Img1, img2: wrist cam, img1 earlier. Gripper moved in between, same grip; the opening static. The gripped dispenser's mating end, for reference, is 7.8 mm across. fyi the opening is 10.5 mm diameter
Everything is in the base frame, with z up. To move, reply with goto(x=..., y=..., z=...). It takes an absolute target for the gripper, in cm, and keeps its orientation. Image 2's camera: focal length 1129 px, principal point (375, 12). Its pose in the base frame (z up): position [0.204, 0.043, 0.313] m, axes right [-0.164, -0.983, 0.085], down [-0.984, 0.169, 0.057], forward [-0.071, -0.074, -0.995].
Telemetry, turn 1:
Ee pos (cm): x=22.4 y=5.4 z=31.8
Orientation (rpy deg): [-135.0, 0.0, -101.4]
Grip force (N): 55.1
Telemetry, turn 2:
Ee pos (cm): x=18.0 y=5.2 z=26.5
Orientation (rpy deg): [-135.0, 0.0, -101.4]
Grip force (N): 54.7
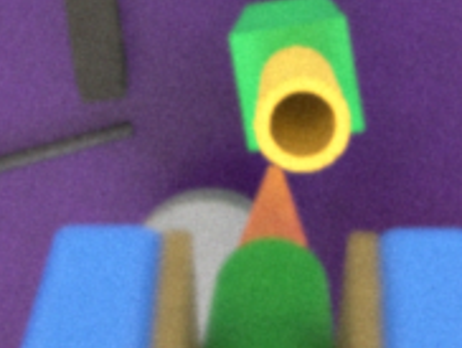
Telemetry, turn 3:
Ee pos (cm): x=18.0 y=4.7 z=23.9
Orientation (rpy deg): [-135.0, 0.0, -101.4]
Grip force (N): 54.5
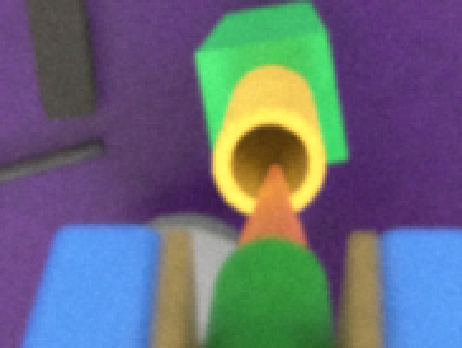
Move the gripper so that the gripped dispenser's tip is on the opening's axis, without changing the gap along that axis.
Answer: goto(x=18.1, y=4.8, z=23.9)

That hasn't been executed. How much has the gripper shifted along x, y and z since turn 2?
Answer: x=0.0 y=-0.5 z=-2.6
